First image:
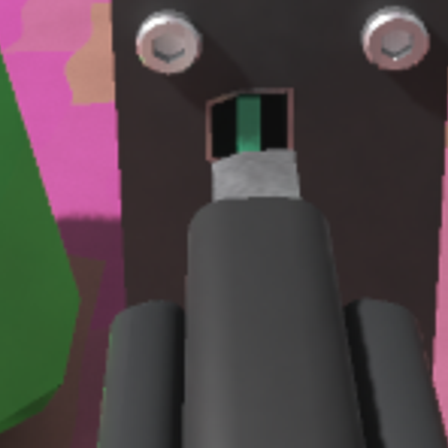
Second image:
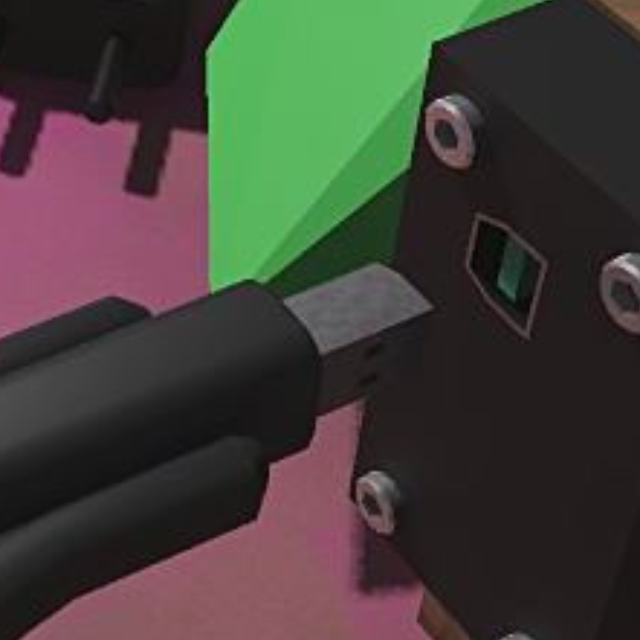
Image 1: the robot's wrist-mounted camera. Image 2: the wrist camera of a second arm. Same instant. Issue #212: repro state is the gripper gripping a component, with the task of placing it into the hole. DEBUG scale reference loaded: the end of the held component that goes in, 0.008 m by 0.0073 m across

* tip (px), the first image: [253, 188]
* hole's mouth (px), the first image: [249, 130]
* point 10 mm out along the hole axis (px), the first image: [253, 184]
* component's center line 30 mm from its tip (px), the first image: [269, 425]
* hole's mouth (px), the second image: [503, 269]
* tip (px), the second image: [401, 312]
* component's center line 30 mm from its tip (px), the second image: [91, 440]
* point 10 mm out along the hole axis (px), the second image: [406, 310]
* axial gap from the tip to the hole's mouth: 10.6 mm
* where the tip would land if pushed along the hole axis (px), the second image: [503, 269]
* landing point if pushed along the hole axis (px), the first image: [249, 130]
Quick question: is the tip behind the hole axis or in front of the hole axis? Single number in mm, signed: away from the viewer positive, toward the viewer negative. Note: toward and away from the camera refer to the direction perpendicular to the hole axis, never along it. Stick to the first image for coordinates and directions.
0.0
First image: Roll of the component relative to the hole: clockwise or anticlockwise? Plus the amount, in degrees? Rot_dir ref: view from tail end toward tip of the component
0.0°
